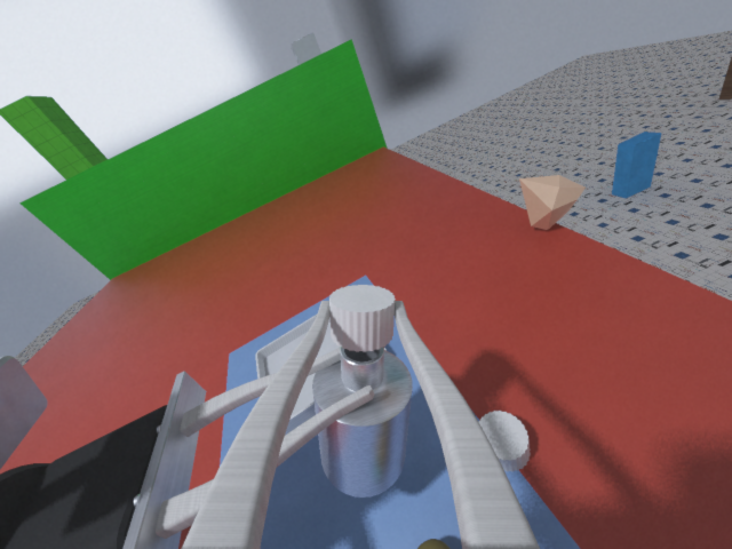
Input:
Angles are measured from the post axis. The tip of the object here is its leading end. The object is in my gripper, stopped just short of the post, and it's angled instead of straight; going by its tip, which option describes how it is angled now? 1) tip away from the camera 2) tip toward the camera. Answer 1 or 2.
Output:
2
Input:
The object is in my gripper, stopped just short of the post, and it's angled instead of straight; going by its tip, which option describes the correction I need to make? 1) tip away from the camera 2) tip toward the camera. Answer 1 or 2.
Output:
1
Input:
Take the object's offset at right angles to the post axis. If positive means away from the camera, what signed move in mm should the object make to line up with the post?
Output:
+2.5 mm
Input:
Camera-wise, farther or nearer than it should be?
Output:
Nearer
